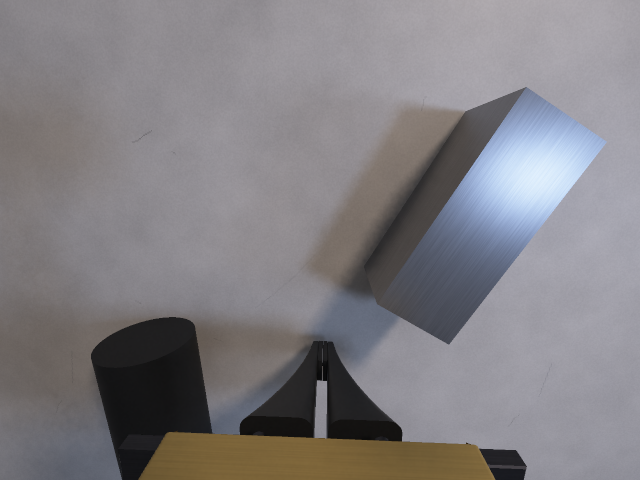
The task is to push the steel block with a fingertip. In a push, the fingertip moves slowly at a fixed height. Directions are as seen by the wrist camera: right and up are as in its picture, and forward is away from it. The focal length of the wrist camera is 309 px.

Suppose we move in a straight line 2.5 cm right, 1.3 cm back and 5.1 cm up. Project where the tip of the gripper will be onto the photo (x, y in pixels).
(378, 247)

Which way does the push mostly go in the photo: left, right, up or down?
up

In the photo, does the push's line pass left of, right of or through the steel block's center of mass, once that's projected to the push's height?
Left of it

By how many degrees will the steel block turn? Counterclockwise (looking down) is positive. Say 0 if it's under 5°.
-9
